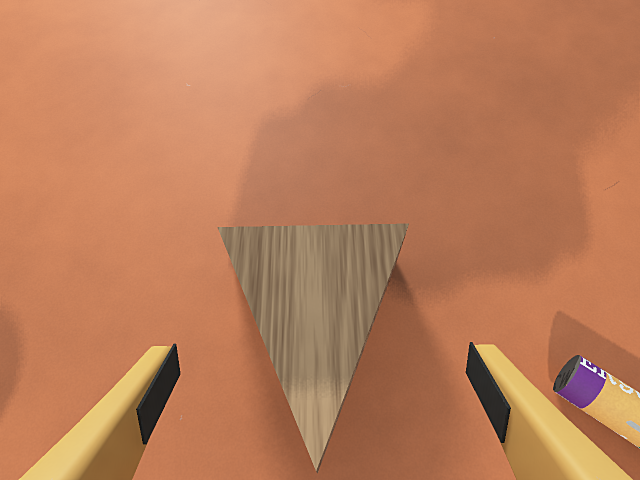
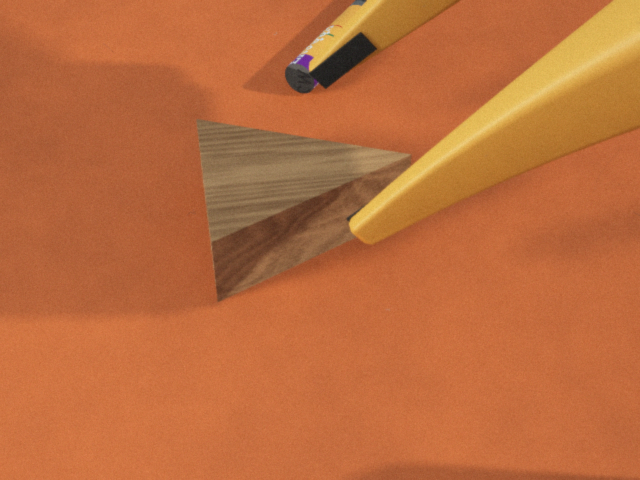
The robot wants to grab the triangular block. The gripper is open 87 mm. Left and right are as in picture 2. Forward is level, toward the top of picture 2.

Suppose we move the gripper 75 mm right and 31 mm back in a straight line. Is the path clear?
Yes
